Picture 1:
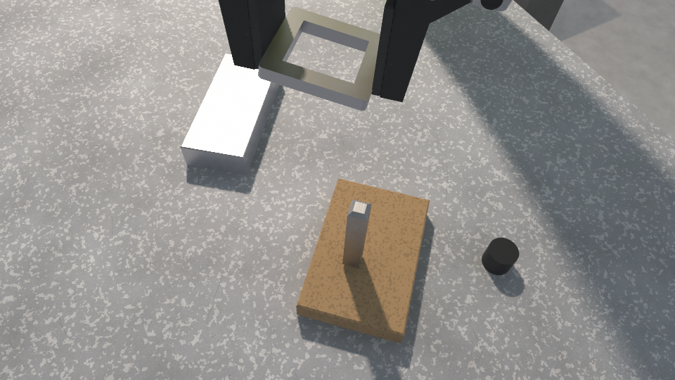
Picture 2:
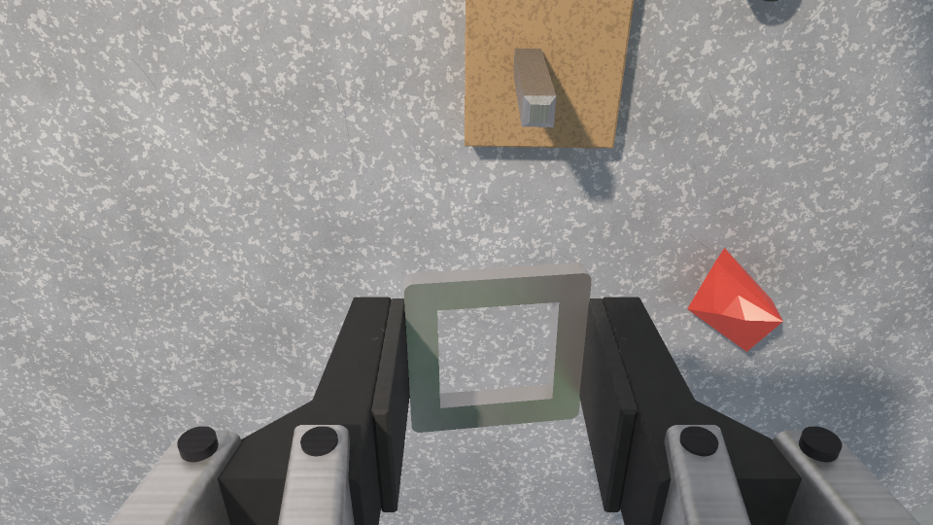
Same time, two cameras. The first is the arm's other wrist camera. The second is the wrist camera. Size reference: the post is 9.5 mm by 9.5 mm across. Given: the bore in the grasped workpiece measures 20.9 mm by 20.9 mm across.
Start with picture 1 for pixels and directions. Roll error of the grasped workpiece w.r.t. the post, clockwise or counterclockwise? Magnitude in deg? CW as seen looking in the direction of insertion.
Counterclockwise, 1°
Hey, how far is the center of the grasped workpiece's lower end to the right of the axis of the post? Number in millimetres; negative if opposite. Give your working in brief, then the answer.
Leading end at (325, 61), post at (359, 207)
Gap along the axis ≈ 92.1 mm
Pushed straight on, it lands at (322, 218)
Its miss has a component of 36.1 px left
Scale that way ≈ 2.16 px/mm
Offset = 36.1 / 2.16 = 16.7 mm
So: -16.7
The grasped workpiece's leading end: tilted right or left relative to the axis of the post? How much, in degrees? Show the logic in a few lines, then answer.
Leading end at (325, 61)
10 mm back along its center line: (331, 33)
If it were straight, that would be at (325, 33)
The difference has a component of 5.3 px right
At about 3.57 px/mm, that's 5.3 / 3.57 = 1.5 mm
Its rear end leans asin(1.5 / 10) = 9° that way, so its leading end points left
So: Left, 9°
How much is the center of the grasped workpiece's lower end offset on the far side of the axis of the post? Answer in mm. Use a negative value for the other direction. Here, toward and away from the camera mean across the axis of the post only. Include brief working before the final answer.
Picture 1: leading end at (325, 61), post at (359, 207)
Picture 2: leading end at (494, 343), post at (539, 113)
Let g be the gap along the axis, d the offset away from picture 1's camera, and s the offset to the right in picture 1
s ≈ -16.7 mm
In picture 1 it looks 41.4 mm out along the axis: 0.53 g + 0.85 d + 0.06 s = 41.4
In picture 2 it looks 37.6 mm out along the axis: 0.35 g - 0.93 d + 0.09 s = 37.6
Solving: g = 91.9 mm, d = -7.4 mm
So: -7.4
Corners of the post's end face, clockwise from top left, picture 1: (355, 201), (367, 204), (364, 213), (352, 211)
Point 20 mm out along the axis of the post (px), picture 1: (363, 183)
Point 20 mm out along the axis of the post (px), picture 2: (545, 139)
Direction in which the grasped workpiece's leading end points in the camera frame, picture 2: [-0.12, -0.46, 0.88]
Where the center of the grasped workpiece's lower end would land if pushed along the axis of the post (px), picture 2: (487, 147)
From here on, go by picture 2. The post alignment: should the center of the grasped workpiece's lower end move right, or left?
Right
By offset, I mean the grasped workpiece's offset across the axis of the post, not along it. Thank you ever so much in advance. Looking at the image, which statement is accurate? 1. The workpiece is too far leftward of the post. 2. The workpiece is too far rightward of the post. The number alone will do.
1
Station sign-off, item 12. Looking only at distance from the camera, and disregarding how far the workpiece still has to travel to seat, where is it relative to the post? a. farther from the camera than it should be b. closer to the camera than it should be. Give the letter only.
a
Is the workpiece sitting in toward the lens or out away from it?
out
